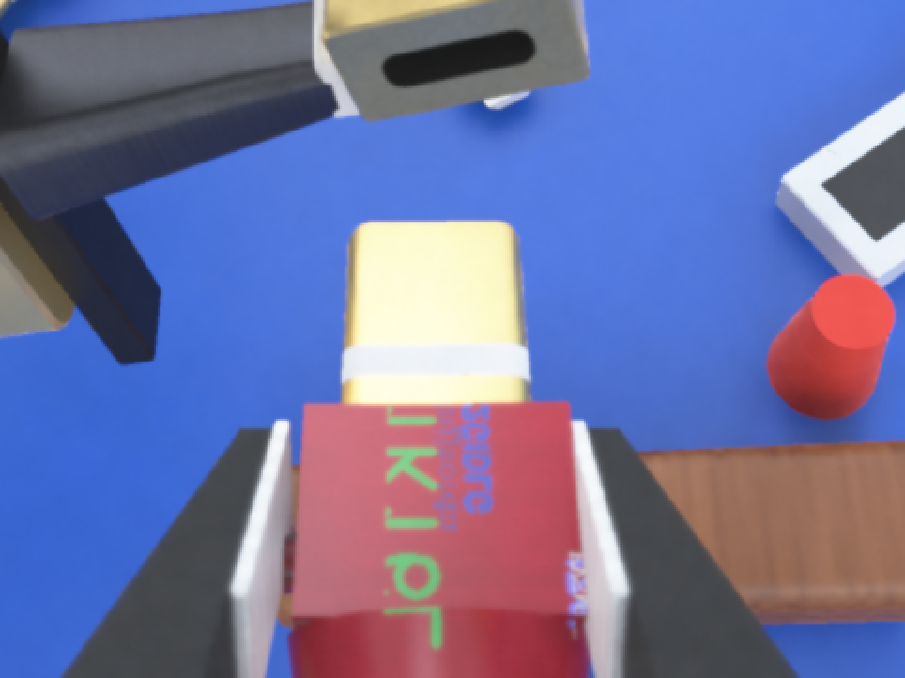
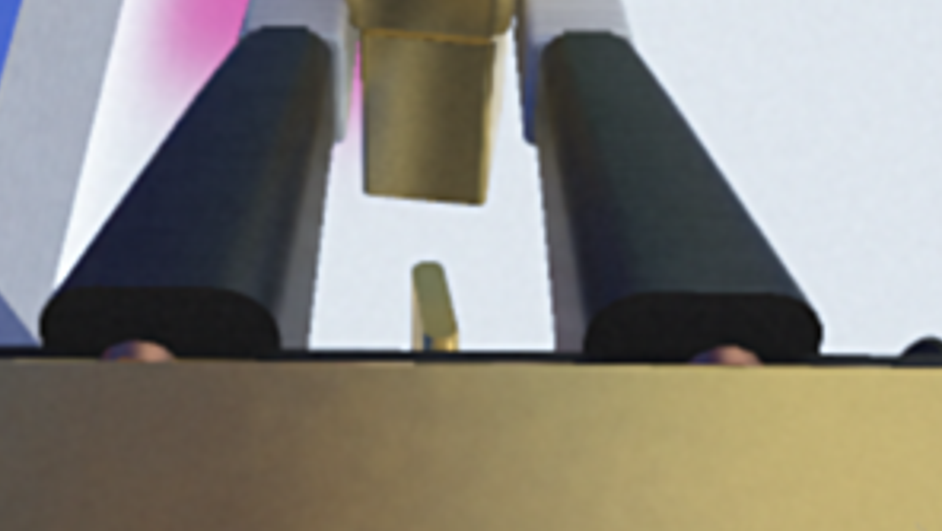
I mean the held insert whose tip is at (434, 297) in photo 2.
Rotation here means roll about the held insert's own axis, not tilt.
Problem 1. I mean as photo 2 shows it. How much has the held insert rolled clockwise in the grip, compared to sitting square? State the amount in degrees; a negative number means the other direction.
0
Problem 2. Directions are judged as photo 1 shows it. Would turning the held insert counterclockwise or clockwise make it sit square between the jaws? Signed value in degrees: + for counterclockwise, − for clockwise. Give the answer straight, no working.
0
